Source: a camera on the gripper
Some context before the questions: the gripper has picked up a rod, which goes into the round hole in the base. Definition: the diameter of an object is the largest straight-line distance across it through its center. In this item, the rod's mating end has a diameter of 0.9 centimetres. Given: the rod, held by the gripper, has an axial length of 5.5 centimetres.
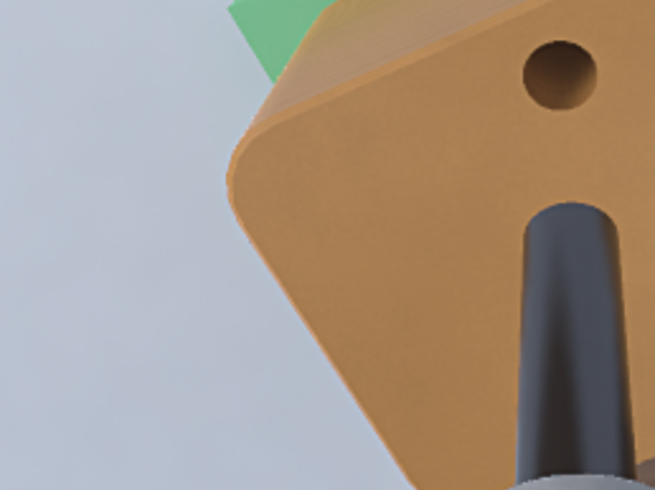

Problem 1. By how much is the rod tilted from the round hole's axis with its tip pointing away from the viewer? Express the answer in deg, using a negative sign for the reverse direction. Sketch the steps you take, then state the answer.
Tip at [571, 240]
20 mm back along its center line: [574, 403]
If it were straight, that would be at [573, 366]
The difference has a component of 39.4 px away from the viewer
At about 10.67 px/mm, that's 39.4 / 10.67 = 3.7 mm
Its rear end leans asin(3.7 / 20) = 11° that way, so its tip points toward the viewer
Answer: -11
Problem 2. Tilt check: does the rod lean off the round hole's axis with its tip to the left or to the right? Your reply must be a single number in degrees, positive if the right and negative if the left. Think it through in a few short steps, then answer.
Tip at [571, 240]
20 mm back along its center line: [574, 403]
If it were straight, that would be at [573, 366]
The difference has a component of 0.9 px to the right
At about 12.82 px/mm, that's 0.9 / 12.82 = 0.1 mm
Its rear end leans asin(0.1 / 20) = 0° that way
Answer: 0
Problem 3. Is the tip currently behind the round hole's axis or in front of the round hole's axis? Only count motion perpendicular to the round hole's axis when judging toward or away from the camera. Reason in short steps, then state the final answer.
Tip at [571, 240], round hole at [560, 76]
Gap along the axis ≈ 38.8 mm
Pushed straight in, it lands at [568, 87]
Its miss has a component of 11.7 px away from the viewer
Scale that way ≈ 7.53 px/mm
Offset = 11.7 / 7.53 = 1.6 mm
Answer: Behind
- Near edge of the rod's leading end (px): [570, 202]
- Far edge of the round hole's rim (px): [560, 110]
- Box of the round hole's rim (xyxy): [522, 40, 597, 110]
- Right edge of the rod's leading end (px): [619, 239]
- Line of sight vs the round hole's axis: 21°
